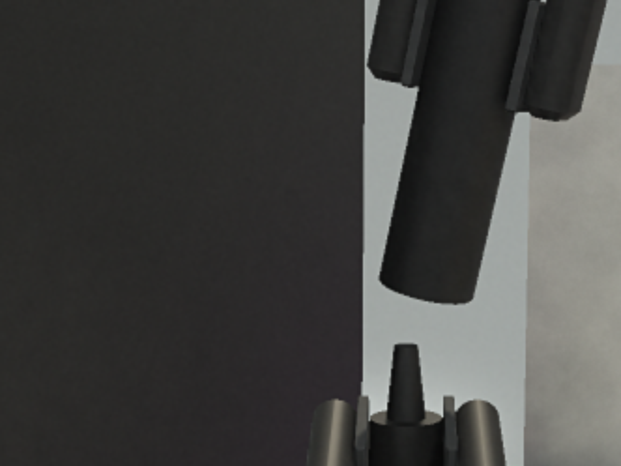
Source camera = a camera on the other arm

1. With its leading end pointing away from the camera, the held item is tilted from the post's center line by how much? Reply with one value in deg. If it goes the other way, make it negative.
5.4

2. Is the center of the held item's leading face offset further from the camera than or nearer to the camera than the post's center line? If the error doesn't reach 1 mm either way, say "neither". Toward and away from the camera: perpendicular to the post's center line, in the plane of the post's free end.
further

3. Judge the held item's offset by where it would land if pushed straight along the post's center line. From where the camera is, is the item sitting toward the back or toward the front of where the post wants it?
back

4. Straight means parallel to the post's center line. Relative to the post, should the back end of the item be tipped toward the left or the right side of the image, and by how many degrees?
Toward the left side, 11.8 degrees

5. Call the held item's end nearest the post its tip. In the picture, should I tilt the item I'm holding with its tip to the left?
No
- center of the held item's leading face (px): (425, 289)
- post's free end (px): (406, 345)
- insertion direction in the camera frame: [0.00, 0.99, 0.14]
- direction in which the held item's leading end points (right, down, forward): [-0.20, 0.95, 0.22]
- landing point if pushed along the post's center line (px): (425, 335)
